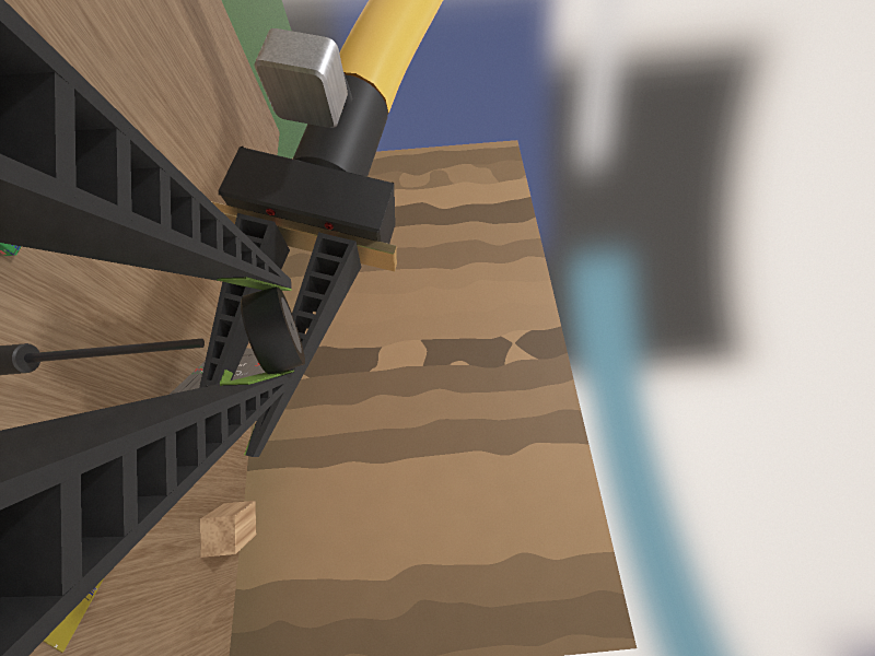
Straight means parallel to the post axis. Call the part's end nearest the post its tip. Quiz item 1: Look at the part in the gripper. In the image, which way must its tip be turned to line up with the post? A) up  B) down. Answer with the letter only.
A

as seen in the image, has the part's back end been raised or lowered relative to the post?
it's been raised.

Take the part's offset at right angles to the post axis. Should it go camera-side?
Yes.

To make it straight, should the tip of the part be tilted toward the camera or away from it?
The tip should be tilted 11.7° away from the camera.

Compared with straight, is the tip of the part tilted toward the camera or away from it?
The tip is tilted 11.7° toward the camera.

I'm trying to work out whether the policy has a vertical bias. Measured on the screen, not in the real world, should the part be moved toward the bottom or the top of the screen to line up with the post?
Bottom

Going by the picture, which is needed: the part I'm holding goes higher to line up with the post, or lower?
lower

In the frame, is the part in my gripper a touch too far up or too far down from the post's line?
up
